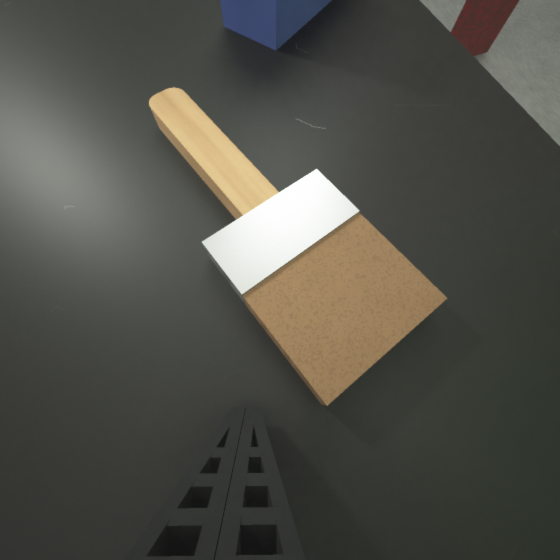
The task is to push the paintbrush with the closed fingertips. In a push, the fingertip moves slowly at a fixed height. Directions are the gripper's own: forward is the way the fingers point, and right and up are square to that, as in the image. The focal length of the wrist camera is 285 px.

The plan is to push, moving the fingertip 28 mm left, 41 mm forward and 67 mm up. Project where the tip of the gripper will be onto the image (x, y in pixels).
(186, 209)

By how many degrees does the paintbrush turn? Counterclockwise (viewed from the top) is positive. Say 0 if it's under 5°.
0
